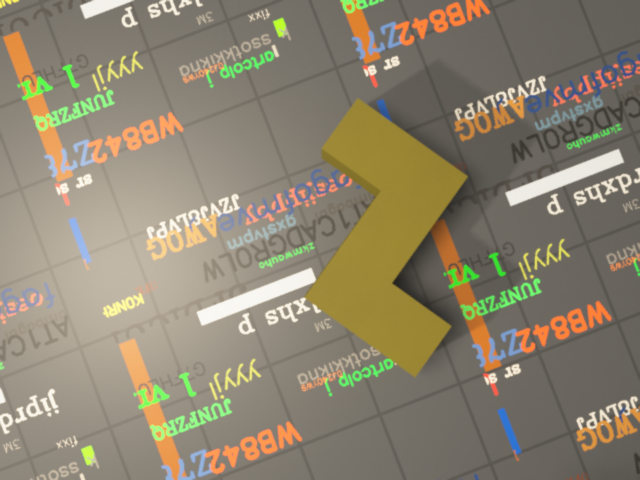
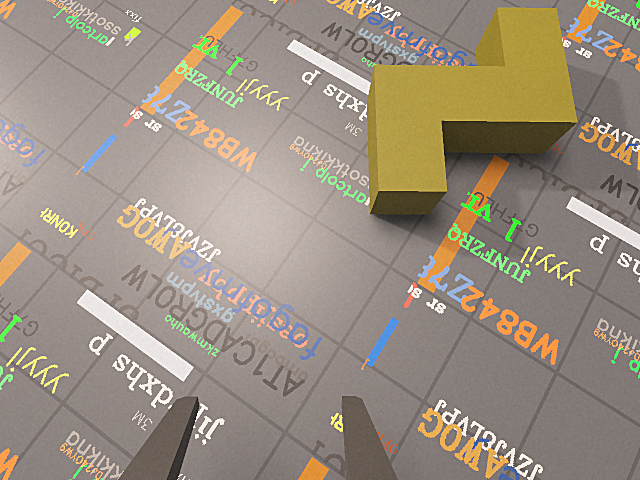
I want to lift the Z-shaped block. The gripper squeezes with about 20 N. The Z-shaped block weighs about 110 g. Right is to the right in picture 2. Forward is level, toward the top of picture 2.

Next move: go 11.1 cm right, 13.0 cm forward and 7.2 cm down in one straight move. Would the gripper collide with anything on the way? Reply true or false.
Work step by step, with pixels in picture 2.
Path of the gripper's tip: (270, 401) to (494, 135)
Height above the table: 5.7 cm to -1.5 cm
After 11.0 cm, a finger hits the Z-shaped block at (388, 202).
Answer: true
